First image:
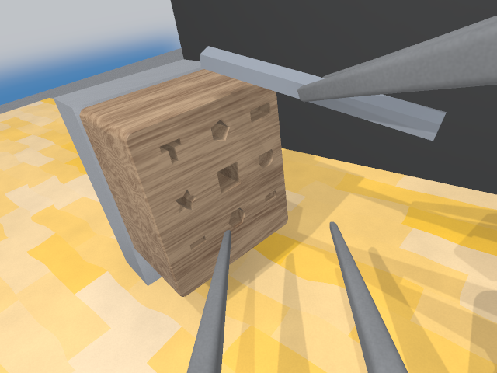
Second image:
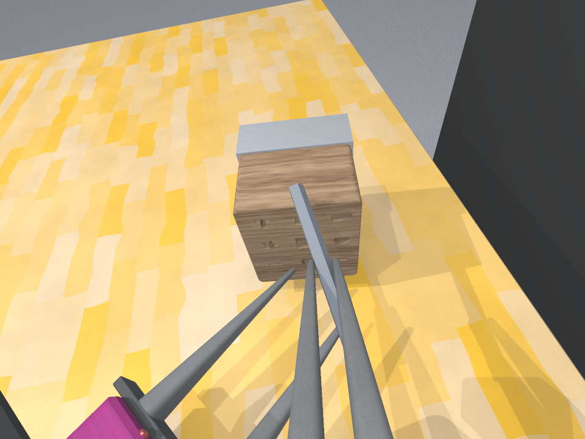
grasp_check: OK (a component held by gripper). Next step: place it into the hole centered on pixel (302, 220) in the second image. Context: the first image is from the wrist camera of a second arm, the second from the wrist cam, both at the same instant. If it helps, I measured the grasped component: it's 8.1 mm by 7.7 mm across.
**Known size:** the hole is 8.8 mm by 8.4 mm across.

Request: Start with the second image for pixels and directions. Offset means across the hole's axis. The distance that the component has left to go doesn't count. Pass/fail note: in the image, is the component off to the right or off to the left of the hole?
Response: Off to the left
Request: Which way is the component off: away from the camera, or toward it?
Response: toward
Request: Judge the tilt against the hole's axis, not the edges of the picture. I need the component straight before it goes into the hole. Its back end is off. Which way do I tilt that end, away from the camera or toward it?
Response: Toward the camera.
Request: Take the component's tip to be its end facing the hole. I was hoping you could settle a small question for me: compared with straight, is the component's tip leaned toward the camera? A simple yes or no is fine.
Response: Yes
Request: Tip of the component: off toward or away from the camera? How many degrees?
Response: Toward, 12°
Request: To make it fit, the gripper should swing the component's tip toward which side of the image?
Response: Right
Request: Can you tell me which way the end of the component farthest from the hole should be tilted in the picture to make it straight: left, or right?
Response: Left
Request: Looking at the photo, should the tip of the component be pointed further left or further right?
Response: It should be pointed further right.
